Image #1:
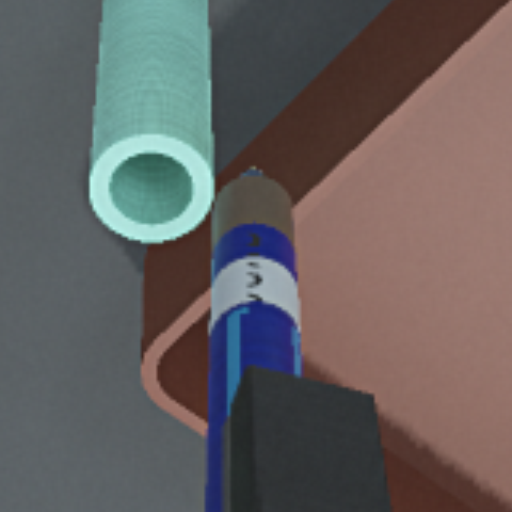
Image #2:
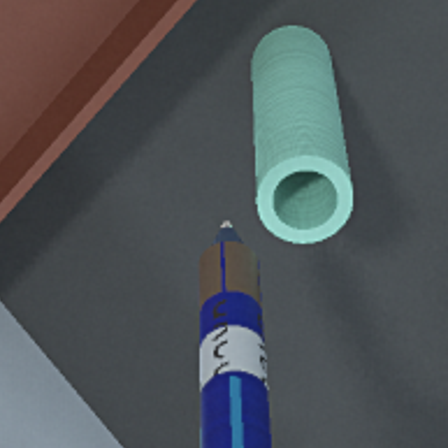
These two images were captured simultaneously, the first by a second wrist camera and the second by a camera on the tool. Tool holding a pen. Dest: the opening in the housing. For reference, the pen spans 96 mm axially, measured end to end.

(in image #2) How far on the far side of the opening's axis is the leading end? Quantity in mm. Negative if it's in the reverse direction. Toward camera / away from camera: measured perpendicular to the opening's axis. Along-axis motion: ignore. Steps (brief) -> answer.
Image #2: leading end at [226, 223], opening at [305, 200]
Image #1: leading end at [252, 170], opening at [151, 189]
Let g be the gap along the axis, d the offset away from image #2's camera, and s the offset to the right in image #2
s ≈ -13.7 mm
In image #2 it looks 2.4 mm out along the axis: 0.45 g + 0.89 d + 0.06 s = 2.4
In image #1 it looks -2.8 mm out along the axis: 0.52 g - 0.85 d + 0.1 s = -2.8
Solving: g = 1.7 mm, d = 2.7 mm
Answer: 2.7
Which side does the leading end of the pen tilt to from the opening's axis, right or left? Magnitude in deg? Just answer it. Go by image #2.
left, 1 deg
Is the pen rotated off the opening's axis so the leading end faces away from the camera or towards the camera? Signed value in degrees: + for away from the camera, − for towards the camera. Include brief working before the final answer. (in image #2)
If it were straight, the pen would be seen about 28° from end-on
It's seen about 34° from end-on
Its tail end leans 34 - 28 = 6° away from the camera, so its leading end points towards the camera
Answer: -6
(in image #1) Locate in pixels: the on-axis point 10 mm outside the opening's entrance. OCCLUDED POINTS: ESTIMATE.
[150, 229]
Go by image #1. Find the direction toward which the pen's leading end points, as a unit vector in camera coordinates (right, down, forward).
[0.00, -0.49, 0.87]
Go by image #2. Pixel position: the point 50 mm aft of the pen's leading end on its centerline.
[235, 417]
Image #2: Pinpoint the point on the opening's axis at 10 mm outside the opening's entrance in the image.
[307, 227]
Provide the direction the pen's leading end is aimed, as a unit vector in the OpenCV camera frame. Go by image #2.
[-0.02, -0.68, 0.73]
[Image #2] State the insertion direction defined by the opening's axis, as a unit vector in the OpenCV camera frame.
[0.01, -0.60, 0.80]
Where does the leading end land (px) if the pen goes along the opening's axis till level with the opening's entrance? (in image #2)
[226, 219]
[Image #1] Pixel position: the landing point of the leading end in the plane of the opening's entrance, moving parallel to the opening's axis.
[252, 164]
